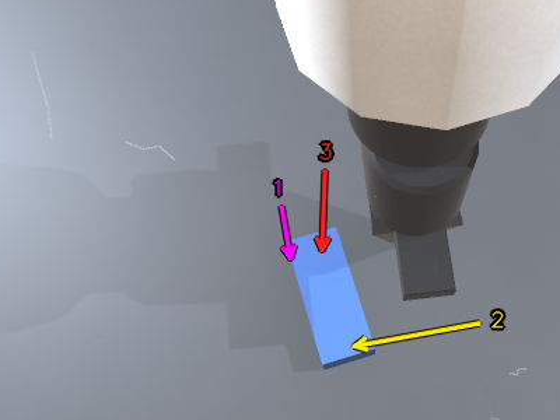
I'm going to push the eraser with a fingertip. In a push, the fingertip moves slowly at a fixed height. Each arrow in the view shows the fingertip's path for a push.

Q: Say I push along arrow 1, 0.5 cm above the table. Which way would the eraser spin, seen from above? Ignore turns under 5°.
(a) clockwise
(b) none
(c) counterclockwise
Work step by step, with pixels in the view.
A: The push goes from [281, 207] to [290, 258].
In the view, it goes mostly down.
The center of mass is at [330, 297].
The push's line passes left of the center of mass.
Pushing down, left of the center of mass, turns it counterclockwise.
Answer: c
